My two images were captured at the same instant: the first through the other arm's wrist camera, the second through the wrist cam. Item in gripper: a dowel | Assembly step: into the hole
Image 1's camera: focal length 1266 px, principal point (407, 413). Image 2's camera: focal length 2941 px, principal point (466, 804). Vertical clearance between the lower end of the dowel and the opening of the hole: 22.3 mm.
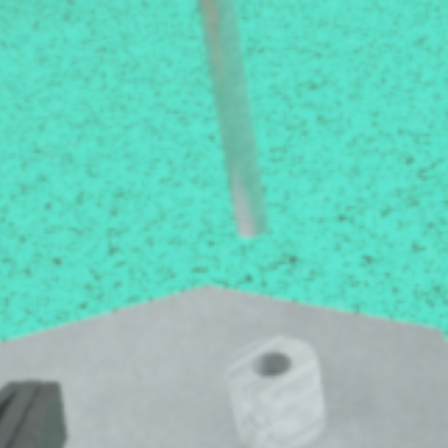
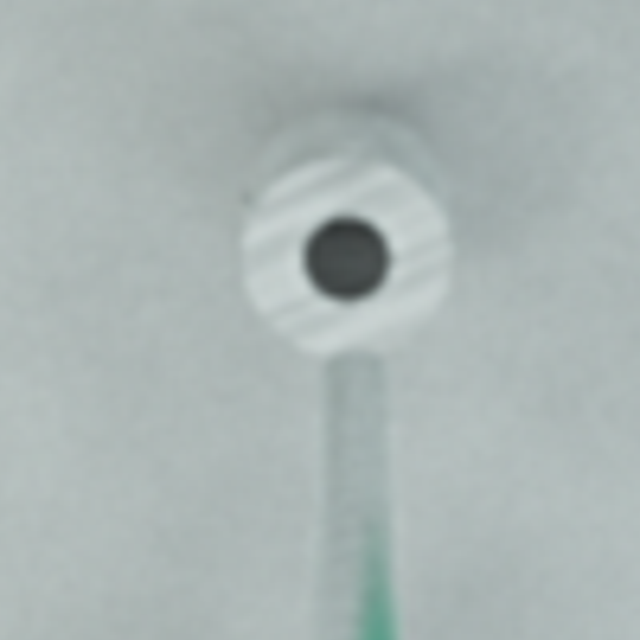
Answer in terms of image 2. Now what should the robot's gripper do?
It's lined up and straight, so slide it straight in.
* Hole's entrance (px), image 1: (271, 364)
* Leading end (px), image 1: (252, 228)
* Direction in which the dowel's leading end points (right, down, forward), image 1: [0.06, 0.77, 0.64]
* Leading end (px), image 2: (354, 385)
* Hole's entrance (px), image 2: (346, 259)
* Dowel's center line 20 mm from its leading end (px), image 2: (355, 526)
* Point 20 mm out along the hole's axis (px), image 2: (346, 371)
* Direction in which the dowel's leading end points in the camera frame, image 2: [-0.03, -0.48, 0.88]
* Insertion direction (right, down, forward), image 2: [-0.03, -0.48, 0.88]
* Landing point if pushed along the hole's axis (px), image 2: (354, 259)
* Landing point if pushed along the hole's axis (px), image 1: (274, 363)
